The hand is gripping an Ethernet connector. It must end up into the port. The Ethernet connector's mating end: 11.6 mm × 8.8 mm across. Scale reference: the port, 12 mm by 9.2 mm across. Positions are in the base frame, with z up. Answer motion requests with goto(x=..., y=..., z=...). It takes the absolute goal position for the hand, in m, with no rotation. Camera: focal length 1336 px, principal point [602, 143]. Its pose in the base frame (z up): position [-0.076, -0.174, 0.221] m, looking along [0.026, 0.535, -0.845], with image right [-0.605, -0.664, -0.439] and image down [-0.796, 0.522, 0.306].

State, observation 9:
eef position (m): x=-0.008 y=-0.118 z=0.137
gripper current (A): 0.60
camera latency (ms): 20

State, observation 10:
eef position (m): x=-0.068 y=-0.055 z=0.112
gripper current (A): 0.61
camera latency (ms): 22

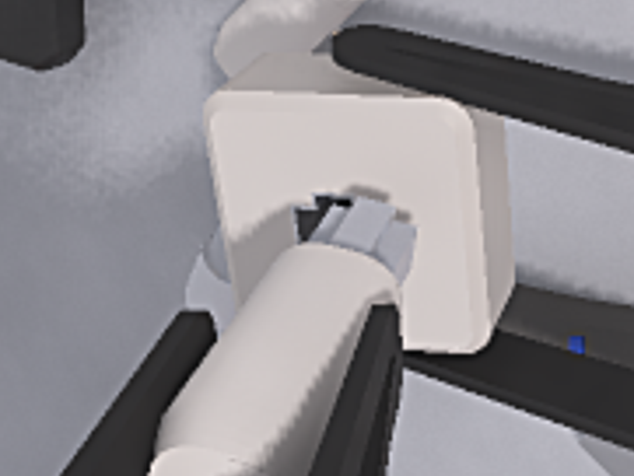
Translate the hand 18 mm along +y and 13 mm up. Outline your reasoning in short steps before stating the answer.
Now at x=-0.068 y=-0.055 z=0.112
Move by x=0.000 y=0.018 z=0.013
x: -0.068 + 0.000 = -0.068
y: -0.055 + 0.018 = -0.037
z: 0.112 + 0.013 = 0.125
=> goto(x=-0.068, y=-0.037, z=0.125)

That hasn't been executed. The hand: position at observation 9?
x=-0.008 y=-0.118 z=0.137

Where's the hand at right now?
x=-0.068 y=-0.055 z=0.112

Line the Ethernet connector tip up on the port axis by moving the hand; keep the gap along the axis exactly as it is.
goto(x=-0.066, y=-0.045, z=0.114)
